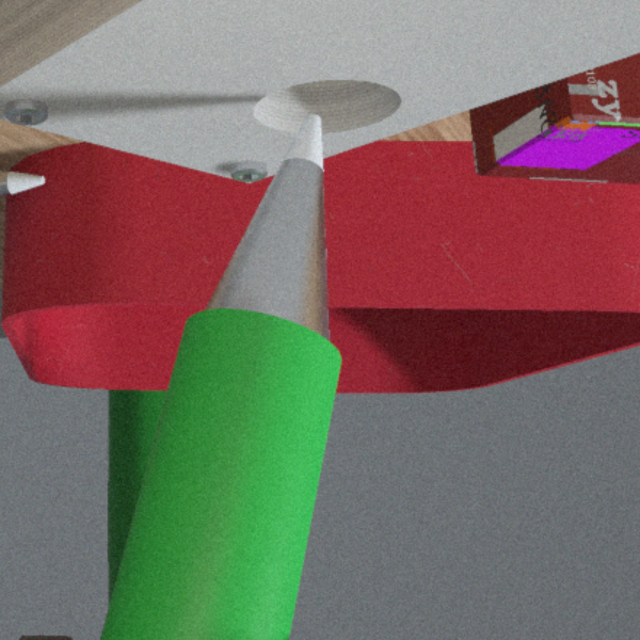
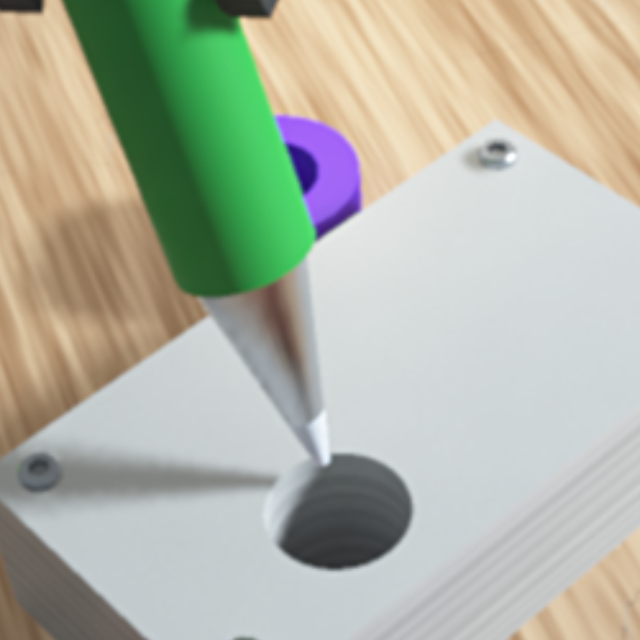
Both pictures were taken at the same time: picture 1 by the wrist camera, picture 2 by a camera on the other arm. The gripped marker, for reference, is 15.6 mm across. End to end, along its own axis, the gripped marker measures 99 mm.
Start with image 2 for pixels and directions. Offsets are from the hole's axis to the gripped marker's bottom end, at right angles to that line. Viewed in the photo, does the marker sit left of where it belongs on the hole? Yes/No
Yes
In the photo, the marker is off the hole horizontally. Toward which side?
The left side
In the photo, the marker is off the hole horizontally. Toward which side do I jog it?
The right side
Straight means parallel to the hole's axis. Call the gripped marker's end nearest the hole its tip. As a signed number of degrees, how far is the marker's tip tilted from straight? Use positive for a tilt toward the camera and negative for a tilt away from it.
+15°
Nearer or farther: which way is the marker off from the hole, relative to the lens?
Farther
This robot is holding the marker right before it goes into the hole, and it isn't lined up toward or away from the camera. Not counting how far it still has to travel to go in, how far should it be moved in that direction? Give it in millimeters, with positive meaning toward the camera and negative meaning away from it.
+4.8 mm
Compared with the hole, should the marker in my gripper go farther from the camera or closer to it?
It should go closer to the camera.
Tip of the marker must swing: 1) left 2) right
1
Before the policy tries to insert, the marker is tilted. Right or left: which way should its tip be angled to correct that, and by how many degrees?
Left, 12 degrees
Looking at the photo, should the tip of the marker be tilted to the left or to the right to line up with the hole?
To the left.
